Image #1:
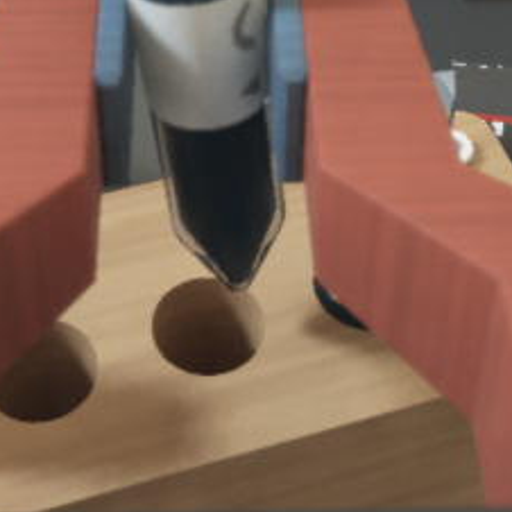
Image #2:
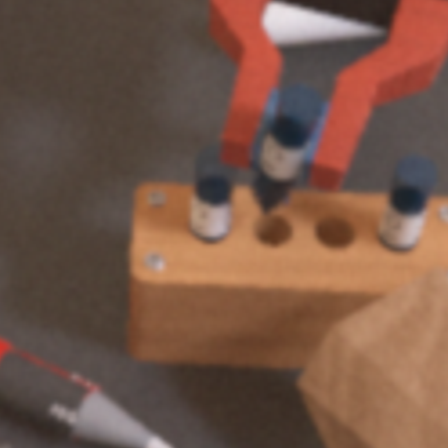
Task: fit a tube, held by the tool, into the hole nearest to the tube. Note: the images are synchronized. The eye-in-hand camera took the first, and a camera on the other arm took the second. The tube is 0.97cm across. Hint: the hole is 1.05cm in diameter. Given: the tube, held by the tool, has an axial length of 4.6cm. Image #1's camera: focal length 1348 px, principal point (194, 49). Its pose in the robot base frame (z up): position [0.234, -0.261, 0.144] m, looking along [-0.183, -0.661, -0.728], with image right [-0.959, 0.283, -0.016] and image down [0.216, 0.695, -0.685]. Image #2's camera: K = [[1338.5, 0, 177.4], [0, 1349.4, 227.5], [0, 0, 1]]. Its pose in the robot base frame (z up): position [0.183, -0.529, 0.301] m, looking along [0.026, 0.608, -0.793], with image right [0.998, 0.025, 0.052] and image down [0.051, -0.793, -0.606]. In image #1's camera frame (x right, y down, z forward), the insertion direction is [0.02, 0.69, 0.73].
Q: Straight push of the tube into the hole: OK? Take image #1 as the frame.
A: No. Swing the tube's back end 6.1° right and 6.7° toward the camera, pivoting on its tip. Shift the tube 2.7 mm left. Then push it straight in.
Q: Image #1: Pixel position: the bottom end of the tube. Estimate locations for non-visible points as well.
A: (238, 281)
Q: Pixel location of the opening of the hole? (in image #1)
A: (208, 325)
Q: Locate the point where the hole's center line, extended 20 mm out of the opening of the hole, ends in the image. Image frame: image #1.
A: (206, 192)
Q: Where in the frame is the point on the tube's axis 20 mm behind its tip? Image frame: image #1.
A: (213, 115)
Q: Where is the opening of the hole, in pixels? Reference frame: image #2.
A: (272, 230)
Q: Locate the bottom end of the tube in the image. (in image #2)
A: (264, 210)
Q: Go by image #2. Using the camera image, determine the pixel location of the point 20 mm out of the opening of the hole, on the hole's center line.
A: (281, 178)
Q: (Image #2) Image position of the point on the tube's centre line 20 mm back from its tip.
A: (279, 167)
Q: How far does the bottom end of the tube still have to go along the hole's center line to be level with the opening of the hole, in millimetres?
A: 6.9 mm
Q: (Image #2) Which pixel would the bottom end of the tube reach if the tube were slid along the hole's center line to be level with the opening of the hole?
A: (261, 227)
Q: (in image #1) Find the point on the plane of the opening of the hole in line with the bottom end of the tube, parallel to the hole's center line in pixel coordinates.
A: (238, 323)
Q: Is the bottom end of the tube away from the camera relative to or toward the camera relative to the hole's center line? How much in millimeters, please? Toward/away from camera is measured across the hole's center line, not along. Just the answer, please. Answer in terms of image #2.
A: Away, 0.3 mm
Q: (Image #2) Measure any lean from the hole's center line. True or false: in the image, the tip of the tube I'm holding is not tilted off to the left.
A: False
